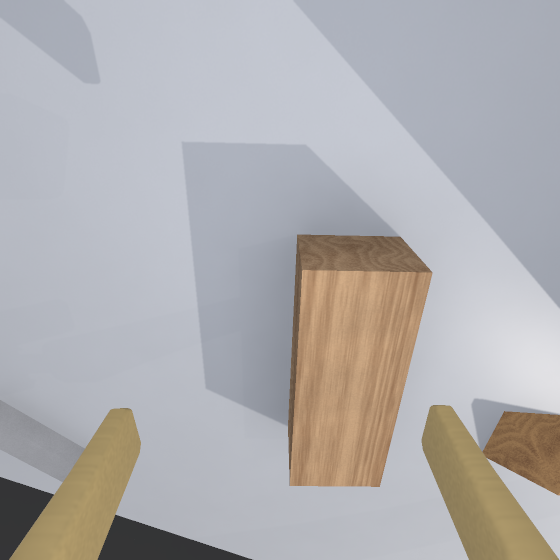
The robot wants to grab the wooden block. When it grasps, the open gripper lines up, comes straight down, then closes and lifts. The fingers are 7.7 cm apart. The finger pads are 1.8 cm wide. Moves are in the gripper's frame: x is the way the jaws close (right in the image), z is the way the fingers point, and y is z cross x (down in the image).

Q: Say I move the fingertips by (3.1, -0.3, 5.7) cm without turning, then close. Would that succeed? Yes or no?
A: Yes
